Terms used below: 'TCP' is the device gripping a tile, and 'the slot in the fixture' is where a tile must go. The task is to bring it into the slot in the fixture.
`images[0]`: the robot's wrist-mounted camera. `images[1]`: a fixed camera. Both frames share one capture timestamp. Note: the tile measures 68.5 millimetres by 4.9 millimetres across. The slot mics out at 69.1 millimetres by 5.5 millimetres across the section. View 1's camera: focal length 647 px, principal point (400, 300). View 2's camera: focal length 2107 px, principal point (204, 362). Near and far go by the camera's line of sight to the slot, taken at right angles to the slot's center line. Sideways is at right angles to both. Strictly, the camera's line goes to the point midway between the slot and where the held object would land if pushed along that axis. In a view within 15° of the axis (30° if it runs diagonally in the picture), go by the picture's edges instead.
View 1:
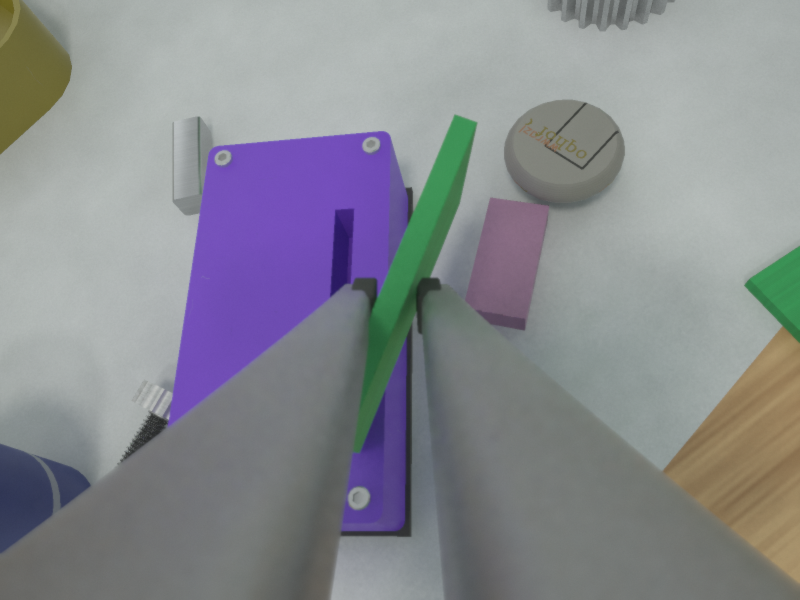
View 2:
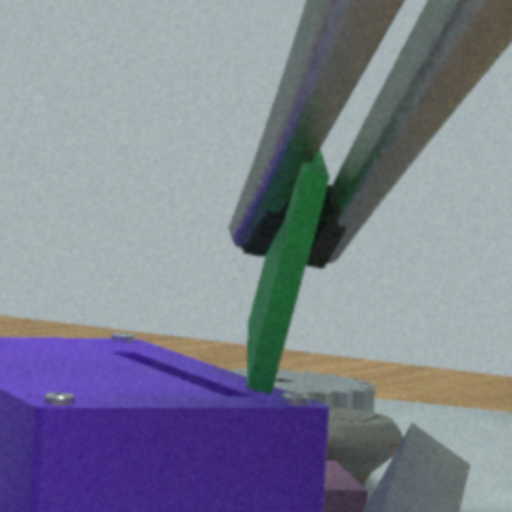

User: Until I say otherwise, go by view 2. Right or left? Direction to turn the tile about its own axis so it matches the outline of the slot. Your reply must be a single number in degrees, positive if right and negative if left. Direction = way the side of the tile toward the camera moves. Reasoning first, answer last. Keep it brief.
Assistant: Across its leading end, its midline runs from (246, 353) to (270, 359)
Matched to the slot, that would run from (247, 355) to (269, 358)
So it's rolled about 22° left
Final answer: 22
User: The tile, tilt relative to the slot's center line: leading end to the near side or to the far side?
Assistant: Far side
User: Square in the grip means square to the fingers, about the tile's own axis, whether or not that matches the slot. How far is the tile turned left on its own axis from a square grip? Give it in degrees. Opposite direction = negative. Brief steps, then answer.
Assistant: Across its leading end, its midline runs from (246, 353) to (270, 359)
Square in the fingers, that would run from (247, 355) to (269, 358)
So it's rolled about 22° left
Final answer: 22
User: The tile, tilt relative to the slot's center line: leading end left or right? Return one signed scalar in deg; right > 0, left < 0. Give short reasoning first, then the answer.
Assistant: Leading end at (258, 356)
30 mm back along its center line: (296, 215)
If it were straight, that would be at (266, 209)
The difference has a component of 29.5 px right
At about 4.95 px/mm, that's 29.5 / 4.95 = 6.0 mm
Its top leans asin(6.0 / 30) = 12° that way, so its leading end points left
Final answer: -12
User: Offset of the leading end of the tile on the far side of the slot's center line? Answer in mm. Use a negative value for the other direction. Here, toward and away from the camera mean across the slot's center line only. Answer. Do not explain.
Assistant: 5.9
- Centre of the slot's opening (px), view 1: (338, 324)
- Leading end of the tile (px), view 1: (402, 319)
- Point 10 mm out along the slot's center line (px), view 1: (328, 310)
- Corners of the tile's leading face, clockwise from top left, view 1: (442, 197), (459, 204), (359, 453), (340, 445)
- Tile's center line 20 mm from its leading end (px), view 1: (402, 300)
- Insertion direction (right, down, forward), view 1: [0.16, 0.38, 0.91]
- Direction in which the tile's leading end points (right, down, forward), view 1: [0.01, 0.24, 0.97]
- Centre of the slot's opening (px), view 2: (176, 372)
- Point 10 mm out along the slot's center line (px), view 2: (178, 323)
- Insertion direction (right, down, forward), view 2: [-0.05, 0.99, 0.11]
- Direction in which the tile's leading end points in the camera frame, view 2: [-0.25, 0.95, 0.19]
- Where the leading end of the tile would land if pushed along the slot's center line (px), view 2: (257, 373)
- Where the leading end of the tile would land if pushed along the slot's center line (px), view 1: (404, 323)
